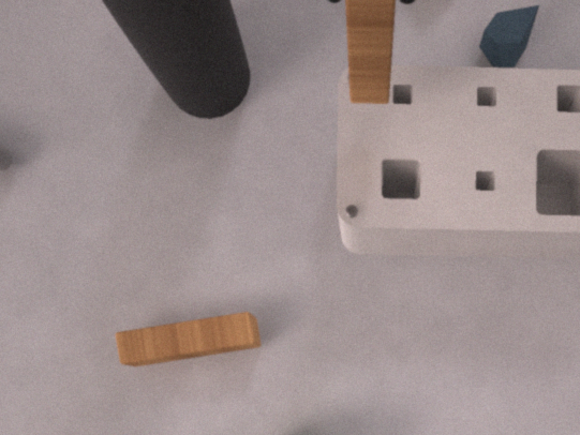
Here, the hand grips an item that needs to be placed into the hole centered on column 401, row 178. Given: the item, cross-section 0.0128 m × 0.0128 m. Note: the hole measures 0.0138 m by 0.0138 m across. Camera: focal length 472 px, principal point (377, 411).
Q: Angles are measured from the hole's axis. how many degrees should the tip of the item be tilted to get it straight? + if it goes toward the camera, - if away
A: -4°
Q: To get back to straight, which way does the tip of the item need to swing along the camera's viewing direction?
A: Away from the camera
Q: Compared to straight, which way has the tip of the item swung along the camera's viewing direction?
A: Toward the camera
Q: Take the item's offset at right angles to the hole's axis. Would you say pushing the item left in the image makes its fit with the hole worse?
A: Yes
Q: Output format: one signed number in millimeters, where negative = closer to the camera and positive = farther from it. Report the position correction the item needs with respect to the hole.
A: -23.3
